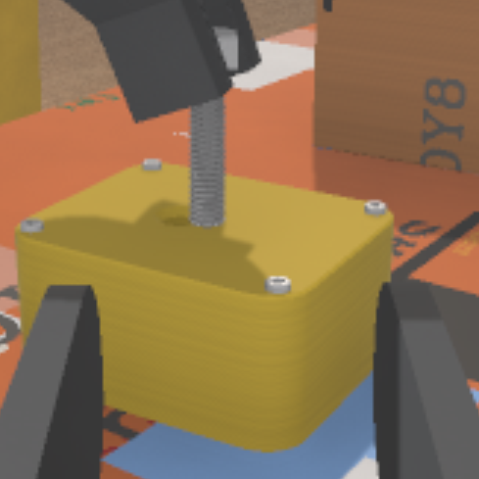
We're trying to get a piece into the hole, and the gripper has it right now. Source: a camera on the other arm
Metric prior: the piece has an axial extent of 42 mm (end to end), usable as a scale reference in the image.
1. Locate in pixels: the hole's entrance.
(180, 215)
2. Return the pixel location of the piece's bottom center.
(207, 221)
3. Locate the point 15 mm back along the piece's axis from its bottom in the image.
(207, 155)
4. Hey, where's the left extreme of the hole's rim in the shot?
(161, 215)
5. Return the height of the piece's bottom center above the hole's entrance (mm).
0.1
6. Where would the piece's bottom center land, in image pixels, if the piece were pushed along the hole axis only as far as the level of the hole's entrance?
(207, 221)
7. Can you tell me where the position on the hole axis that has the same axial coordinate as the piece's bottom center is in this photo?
(180, 215)
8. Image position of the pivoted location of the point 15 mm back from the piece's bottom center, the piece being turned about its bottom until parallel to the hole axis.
(207, 155)
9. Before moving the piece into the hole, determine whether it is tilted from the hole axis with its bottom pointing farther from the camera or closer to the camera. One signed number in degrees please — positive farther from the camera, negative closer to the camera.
0
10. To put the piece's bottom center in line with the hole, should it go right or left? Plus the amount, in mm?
5.9 mm left
